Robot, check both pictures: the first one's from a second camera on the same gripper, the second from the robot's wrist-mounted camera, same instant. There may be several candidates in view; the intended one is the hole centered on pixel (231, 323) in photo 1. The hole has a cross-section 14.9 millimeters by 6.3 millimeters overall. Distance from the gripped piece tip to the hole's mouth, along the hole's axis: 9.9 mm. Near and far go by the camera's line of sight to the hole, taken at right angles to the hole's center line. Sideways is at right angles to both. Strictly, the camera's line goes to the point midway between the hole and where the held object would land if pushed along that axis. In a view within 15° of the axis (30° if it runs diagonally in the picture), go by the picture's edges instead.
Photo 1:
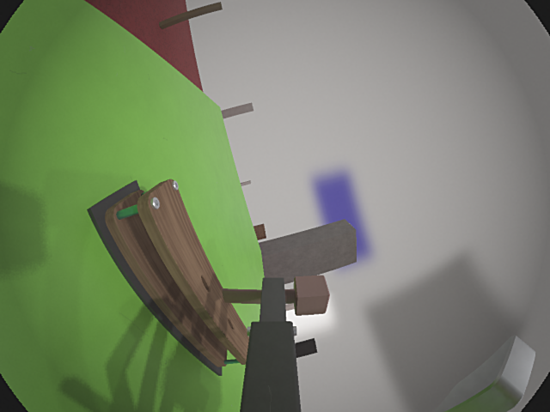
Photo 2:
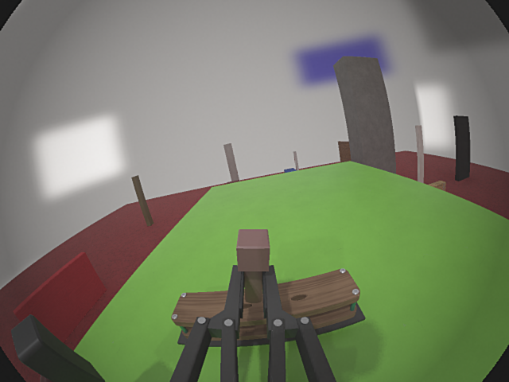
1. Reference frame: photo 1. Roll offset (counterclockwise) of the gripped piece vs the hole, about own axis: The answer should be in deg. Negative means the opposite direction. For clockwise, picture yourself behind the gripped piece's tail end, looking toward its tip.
-0.5
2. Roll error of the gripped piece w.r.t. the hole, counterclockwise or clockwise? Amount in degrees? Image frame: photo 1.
clockwise, 0.5°
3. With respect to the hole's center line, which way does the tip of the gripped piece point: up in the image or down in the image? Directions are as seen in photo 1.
up
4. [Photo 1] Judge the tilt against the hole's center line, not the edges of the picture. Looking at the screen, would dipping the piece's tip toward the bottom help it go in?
Yes
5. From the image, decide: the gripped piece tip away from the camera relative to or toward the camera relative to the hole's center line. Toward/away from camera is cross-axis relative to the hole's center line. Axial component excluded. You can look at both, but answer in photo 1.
toward
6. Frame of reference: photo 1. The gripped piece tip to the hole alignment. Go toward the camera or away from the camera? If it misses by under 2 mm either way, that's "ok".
away
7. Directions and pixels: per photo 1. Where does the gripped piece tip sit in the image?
[224, 295]
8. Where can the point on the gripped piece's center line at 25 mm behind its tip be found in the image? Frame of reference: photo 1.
[259, 297]
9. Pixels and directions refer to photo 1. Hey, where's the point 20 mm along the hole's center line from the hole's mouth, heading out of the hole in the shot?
[253, 319]
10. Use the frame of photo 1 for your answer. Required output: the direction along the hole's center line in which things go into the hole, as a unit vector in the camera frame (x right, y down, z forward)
[-0.97, 0.25, -0.04]
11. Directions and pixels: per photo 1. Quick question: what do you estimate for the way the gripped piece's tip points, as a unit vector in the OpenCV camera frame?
[-1.00, 0.02, 0.01]
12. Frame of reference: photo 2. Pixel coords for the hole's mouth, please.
[298, 297]
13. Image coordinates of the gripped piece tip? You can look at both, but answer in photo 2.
[253, 300]
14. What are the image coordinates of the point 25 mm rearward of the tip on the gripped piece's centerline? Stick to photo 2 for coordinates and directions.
[253, 283]
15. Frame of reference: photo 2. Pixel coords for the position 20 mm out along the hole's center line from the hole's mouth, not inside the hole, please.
[297, 282]
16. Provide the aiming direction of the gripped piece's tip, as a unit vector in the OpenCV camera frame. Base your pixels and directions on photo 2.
[0.00, 0.93, 0.37]
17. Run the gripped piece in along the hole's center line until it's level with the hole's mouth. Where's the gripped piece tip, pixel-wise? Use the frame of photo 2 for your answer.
[255, 307]
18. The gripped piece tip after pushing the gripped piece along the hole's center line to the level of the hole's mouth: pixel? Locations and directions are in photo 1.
[211, 297]
